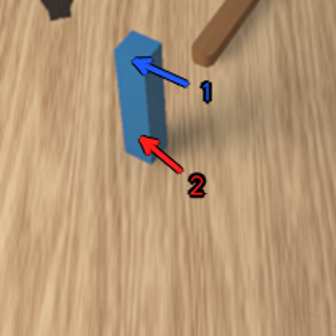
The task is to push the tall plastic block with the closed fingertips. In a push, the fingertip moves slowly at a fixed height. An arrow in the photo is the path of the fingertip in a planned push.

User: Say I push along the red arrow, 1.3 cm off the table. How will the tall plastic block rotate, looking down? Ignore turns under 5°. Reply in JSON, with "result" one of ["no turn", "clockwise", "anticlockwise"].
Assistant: {"result": "clockwise"}
